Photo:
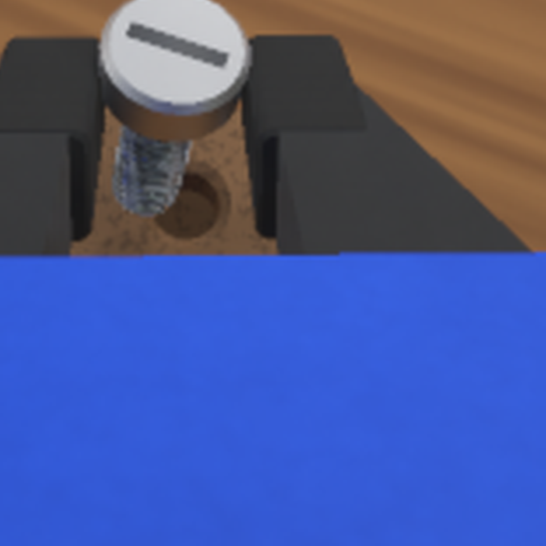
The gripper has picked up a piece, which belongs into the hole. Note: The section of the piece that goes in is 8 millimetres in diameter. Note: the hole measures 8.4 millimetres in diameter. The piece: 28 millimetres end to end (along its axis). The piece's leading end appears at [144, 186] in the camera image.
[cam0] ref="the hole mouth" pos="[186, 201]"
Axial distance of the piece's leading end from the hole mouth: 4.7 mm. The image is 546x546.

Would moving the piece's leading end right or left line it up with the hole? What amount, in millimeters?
right, 5.0 mm
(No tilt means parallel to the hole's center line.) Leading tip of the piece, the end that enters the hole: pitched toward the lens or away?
Toward the lens
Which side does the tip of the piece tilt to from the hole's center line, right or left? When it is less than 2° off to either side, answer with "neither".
left
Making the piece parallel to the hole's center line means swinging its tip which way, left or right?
right
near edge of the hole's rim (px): [184, 235]
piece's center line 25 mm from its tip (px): [172, 64]
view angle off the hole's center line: 20°
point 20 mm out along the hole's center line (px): [192, 136]
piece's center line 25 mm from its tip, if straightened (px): [144, 97]
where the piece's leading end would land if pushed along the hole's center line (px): [144, 200]
